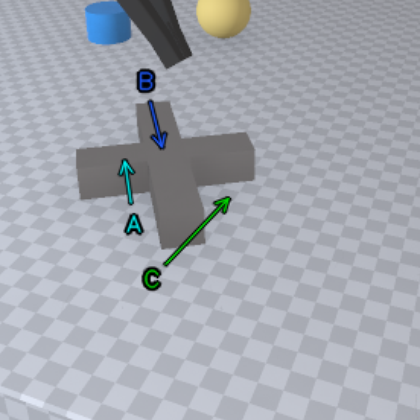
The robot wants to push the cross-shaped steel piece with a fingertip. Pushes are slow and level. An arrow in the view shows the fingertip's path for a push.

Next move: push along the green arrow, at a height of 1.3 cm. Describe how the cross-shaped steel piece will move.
It slides, and turns counterclockwise by about 25° (seen from above).
